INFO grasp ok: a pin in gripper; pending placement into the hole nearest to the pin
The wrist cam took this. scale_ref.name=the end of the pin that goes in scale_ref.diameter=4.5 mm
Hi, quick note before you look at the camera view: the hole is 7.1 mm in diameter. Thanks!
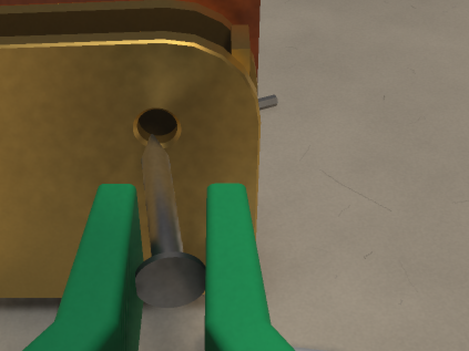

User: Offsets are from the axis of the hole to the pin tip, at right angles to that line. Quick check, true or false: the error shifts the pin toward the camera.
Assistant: True
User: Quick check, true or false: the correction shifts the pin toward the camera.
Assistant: False
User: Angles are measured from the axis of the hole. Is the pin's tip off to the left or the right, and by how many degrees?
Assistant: The left, 8.1°
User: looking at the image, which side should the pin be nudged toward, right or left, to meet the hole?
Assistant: right
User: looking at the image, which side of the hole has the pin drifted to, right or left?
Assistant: left
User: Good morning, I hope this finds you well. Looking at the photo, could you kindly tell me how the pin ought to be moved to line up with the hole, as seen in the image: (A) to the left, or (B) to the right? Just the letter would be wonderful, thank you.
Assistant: B
